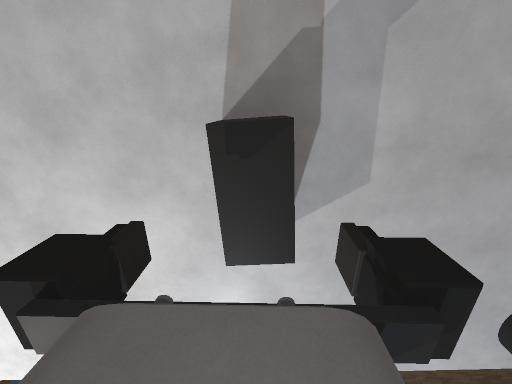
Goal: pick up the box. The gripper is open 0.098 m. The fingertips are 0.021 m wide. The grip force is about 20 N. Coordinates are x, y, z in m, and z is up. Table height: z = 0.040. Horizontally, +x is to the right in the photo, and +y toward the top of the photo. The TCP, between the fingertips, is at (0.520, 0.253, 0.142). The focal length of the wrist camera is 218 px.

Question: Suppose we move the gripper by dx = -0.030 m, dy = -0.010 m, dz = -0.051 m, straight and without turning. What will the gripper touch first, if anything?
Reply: The box
